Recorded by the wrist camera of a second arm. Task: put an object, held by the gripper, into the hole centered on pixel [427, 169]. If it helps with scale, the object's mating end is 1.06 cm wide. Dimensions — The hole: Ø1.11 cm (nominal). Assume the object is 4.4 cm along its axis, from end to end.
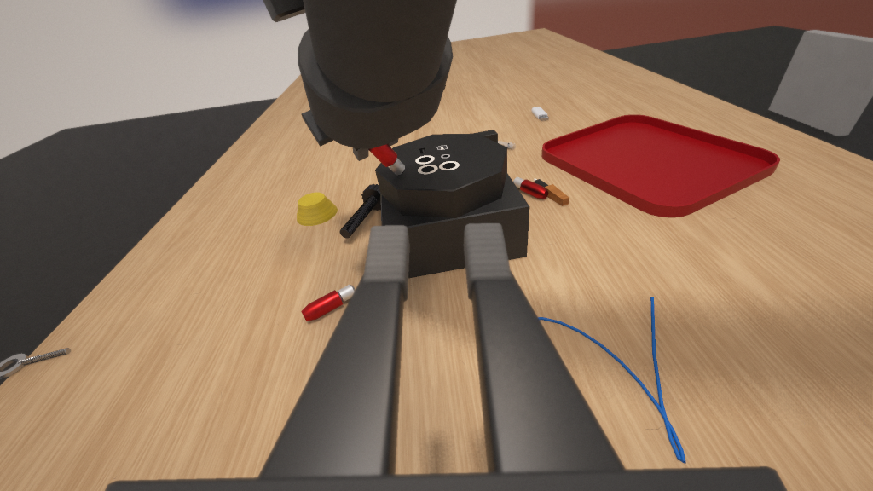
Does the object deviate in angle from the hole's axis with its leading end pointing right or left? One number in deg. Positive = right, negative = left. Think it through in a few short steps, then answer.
Leading end at [401, 171]
20 mm back along its center line: [385, 154]
If it were straight, that would be at [396, 148]
The difference has a component of 11.7 px left
At about 1.27 px/mm, that's 11.7 / 1.27 = 9.2 mm
Its tail end leans asin(9.2 / 20) = 27° that way, so its leading end points right
=> 27
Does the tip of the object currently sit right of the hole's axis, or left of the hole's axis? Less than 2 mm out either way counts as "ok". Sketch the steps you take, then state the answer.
Leading end at [401, 171], hole at [427, 169]
Gap along the axis ≈ 1.9 mm
Pushed straight in, it lands at [401, 173]
Its miss has a component of 26.4 px left
Scale that way ≈ 1.21 px/mm
Offset = 26.4 / 1.21 = 21.8 mm
=> Left
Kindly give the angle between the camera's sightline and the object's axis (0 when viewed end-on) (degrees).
59
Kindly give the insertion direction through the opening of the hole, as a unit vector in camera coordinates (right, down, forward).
[0.12, 0.78, 0.62]
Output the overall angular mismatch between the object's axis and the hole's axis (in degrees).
30
